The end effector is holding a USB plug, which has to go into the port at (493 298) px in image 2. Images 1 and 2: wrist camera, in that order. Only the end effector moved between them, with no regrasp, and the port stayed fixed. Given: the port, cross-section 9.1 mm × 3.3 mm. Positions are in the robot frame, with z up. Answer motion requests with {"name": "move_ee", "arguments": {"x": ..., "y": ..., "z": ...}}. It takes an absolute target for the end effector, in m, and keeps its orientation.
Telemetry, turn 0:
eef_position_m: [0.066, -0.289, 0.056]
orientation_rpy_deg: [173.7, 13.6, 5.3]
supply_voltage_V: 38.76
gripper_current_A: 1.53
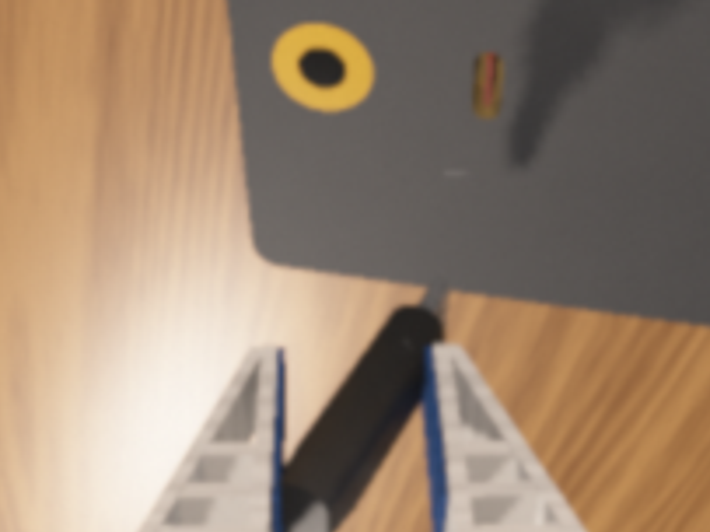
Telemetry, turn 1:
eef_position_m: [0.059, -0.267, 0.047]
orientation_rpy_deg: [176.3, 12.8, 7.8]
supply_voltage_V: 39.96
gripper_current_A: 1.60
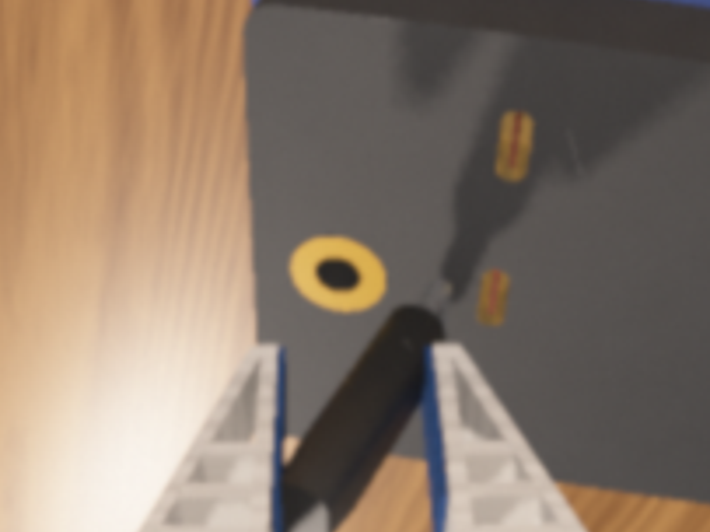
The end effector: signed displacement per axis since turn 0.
[-0.007, 0.022, -0.009]

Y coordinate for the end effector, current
-0.267 m

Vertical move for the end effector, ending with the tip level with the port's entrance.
{"name": "move_ee", "arguments": {"x": 0.059, "y": -0.267, "z": 0.045}}
